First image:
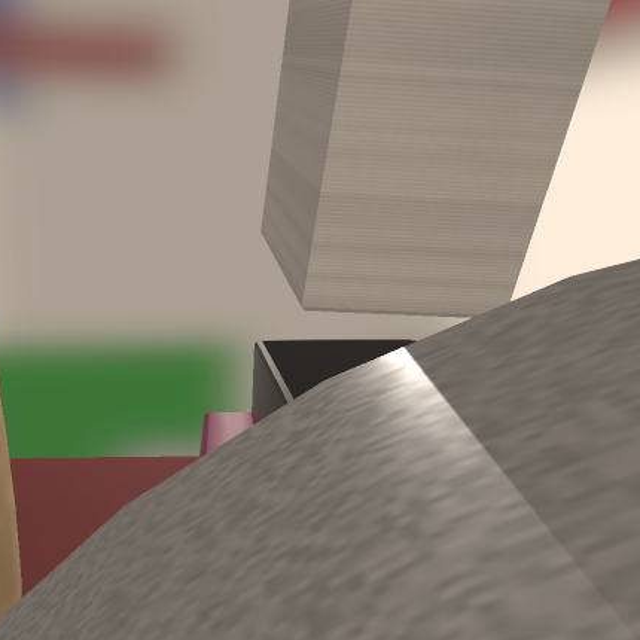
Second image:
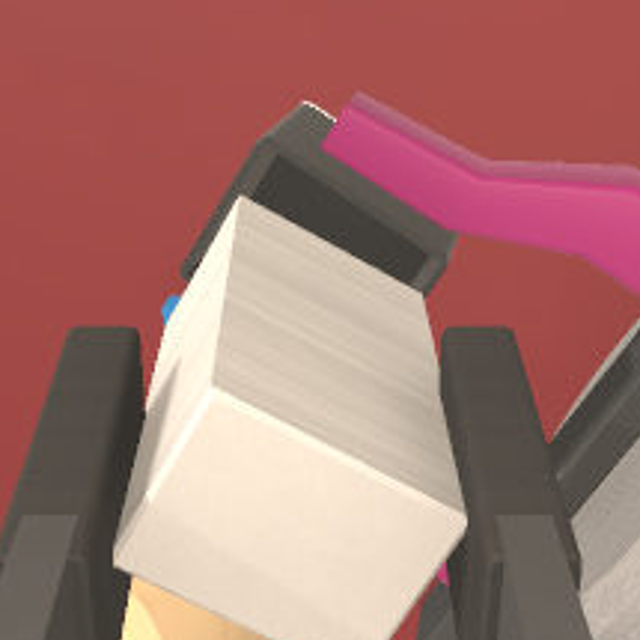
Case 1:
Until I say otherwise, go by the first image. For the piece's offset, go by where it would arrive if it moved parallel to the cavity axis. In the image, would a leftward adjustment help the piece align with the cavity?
No

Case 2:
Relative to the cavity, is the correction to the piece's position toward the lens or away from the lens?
Away from the lens

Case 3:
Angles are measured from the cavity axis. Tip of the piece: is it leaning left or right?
Left.

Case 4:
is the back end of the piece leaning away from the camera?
no
